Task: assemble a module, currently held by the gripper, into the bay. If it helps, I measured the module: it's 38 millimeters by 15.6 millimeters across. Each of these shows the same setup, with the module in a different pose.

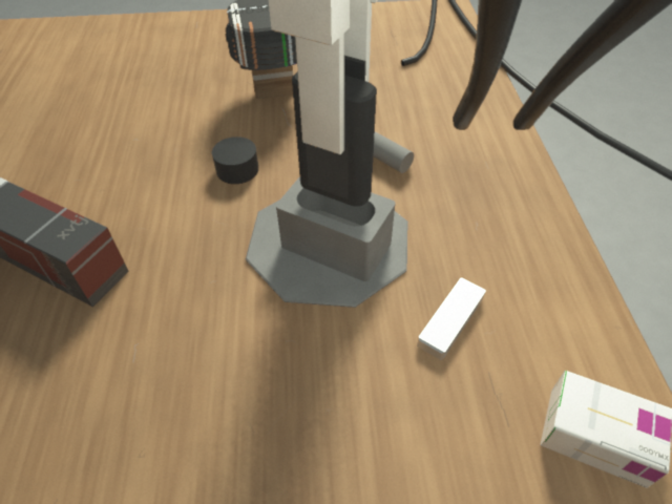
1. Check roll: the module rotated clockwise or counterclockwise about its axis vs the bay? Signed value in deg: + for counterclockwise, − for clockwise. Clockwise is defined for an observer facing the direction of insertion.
0

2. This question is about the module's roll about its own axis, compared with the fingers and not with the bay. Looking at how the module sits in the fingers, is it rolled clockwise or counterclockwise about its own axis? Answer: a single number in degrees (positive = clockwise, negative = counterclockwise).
0

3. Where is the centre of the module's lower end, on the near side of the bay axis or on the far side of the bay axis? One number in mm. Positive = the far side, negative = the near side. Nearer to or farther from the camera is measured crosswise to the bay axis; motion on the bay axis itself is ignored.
0

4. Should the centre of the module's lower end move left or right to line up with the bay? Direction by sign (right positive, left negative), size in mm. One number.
0
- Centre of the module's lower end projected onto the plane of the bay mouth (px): [335, 204]

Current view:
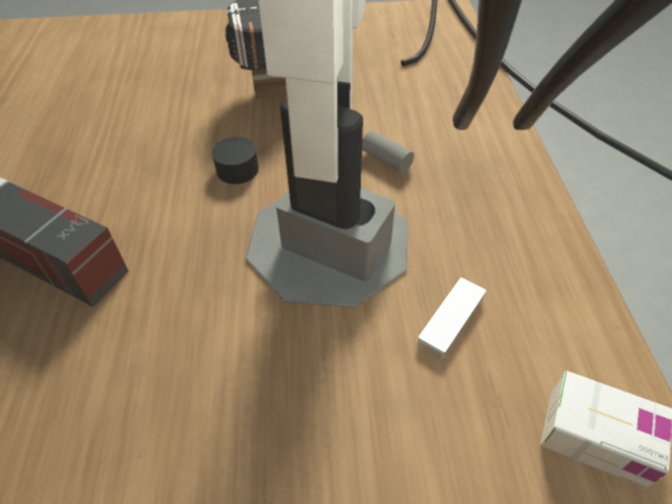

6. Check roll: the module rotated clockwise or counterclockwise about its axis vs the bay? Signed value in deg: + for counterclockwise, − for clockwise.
0

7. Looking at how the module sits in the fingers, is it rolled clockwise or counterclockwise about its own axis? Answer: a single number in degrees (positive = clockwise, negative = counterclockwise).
15

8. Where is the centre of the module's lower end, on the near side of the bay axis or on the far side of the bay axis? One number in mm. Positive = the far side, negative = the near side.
-6

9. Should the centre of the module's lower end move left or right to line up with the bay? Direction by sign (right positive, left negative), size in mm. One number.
6
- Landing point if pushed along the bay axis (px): [324, 212]

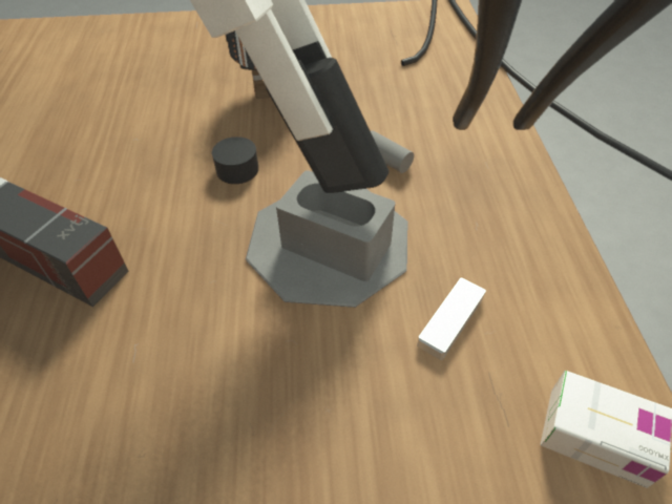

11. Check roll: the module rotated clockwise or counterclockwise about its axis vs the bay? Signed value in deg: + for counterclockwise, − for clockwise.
4

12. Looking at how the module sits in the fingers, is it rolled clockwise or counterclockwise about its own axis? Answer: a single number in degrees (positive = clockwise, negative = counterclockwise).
0

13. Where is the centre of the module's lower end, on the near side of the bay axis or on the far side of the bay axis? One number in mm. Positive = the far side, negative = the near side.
2

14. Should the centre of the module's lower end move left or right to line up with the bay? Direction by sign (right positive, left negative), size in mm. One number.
-11
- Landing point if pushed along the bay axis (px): [355, 201]

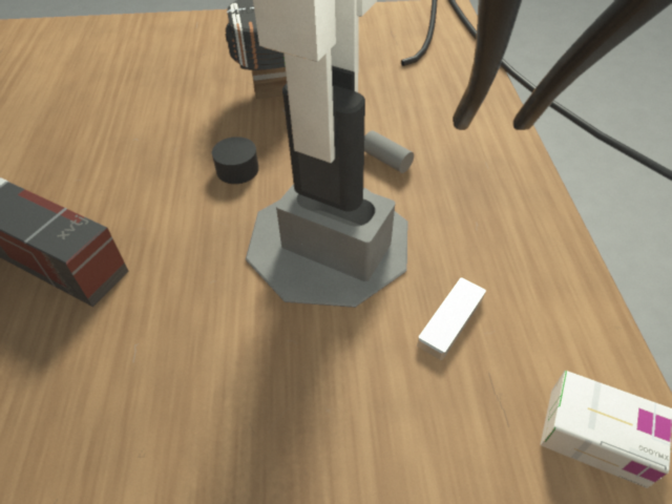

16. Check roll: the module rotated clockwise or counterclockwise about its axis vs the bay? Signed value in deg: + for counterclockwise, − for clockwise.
0

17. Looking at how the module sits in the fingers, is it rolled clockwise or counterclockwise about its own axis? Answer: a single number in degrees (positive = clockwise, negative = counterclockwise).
0

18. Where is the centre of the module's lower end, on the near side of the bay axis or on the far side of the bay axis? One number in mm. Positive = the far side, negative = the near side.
2

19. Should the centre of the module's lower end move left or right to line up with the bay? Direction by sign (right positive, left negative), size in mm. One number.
4
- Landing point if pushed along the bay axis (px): [328, 201]

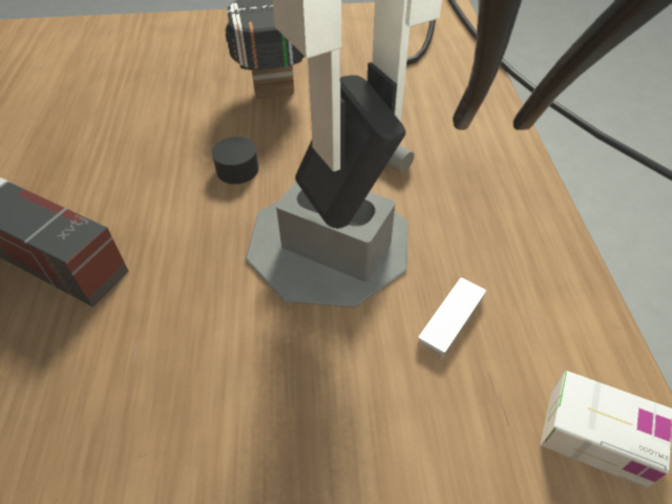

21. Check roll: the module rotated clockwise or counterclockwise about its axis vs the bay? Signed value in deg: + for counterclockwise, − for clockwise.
-26

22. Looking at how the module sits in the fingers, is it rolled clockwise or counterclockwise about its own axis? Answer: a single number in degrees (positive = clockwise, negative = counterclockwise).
-4

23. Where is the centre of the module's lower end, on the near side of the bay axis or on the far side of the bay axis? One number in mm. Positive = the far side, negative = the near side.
-10

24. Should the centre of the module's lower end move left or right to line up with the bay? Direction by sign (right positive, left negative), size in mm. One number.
7
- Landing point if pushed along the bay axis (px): [322, 217]

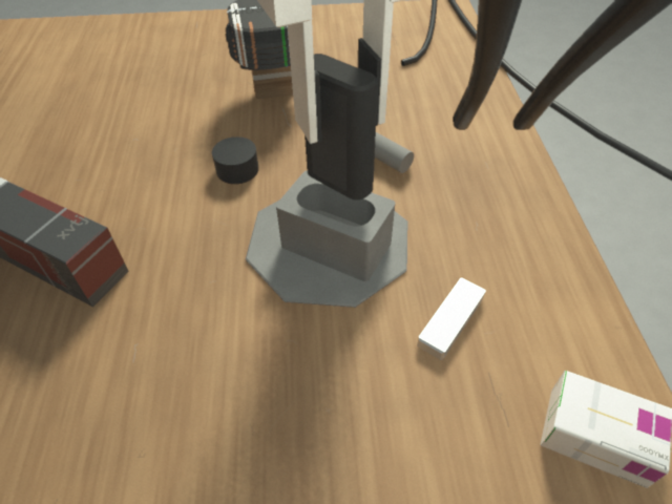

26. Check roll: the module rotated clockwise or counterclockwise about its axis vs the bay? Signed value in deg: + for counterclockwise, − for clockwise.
-12

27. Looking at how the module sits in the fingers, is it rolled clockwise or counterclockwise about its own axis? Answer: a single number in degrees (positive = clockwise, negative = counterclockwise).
-27

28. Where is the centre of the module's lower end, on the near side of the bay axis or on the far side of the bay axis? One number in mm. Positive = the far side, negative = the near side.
4

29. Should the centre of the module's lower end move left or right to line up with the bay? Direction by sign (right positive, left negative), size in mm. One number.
-2
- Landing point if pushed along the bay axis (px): [339, 198]

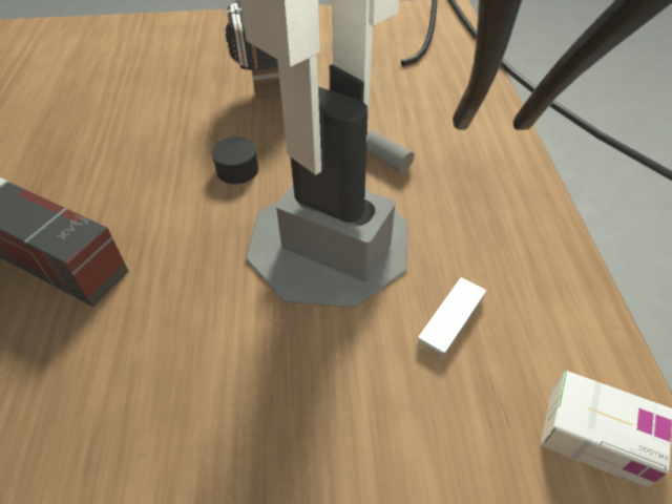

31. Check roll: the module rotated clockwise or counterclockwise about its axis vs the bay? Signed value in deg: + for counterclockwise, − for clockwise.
-3

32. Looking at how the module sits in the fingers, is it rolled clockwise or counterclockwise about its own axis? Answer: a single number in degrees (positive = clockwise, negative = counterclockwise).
-16

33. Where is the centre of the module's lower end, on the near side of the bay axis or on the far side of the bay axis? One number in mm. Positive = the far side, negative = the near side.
-7

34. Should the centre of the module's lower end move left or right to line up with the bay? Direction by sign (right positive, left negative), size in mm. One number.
3
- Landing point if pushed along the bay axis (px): [329, 213]

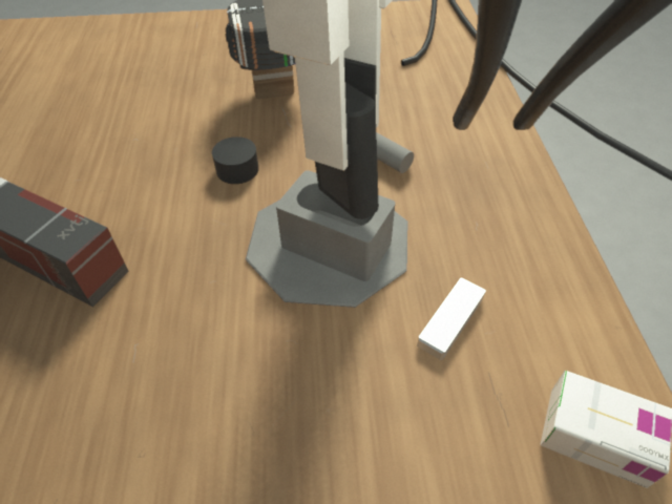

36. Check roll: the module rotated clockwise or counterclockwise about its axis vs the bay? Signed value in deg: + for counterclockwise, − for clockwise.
-23

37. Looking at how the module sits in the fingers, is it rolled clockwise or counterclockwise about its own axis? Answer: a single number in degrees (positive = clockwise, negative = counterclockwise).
23

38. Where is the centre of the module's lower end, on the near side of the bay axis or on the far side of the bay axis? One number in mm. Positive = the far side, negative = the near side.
-3

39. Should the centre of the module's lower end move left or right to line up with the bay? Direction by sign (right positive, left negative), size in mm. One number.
-6
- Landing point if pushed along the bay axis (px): [347, 208]
